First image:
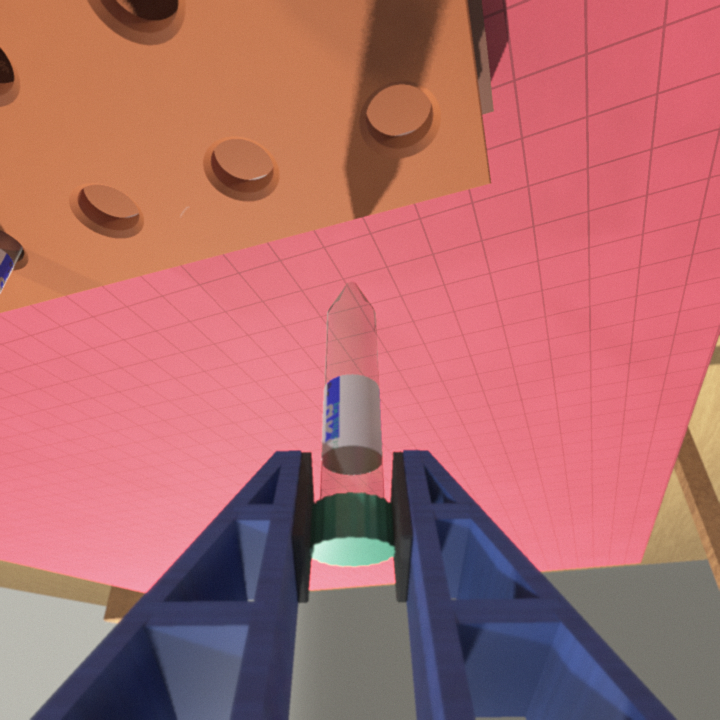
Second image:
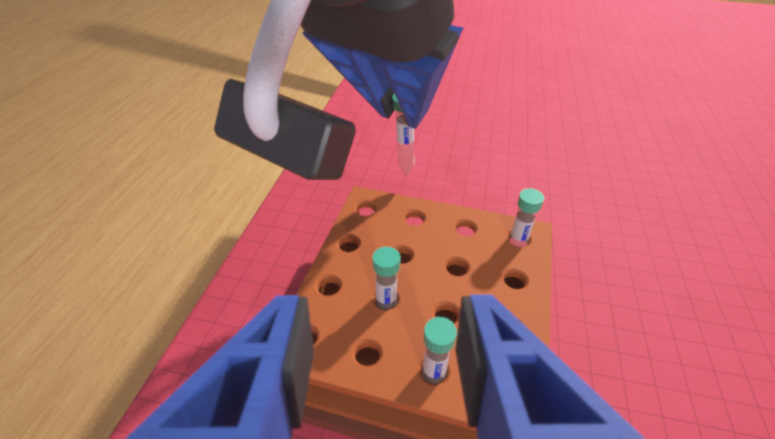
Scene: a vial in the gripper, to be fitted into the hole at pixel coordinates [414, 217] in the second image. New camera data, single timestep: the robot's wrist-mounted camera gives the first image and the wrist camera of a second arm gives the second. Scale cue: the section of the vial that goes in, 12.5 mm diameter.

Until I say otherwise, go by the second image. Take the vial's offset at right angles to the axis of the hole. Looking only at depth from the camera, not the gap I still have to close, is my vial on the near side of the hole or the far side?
It's on the far side.
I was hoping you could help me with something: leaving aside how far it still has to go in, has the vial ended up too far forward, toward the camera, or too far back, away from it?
back
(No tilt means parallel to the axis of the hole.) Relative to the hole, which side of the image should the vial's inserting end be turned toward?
Left
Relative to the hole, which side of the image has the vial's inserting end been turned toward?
Right
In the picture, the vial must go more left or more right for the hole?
More right
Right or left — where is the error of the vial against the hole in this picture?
Left
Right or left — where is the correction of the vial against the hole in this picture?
Right
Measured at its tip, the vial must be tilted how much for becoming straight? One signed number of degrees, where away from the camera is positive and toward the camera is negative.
-5°
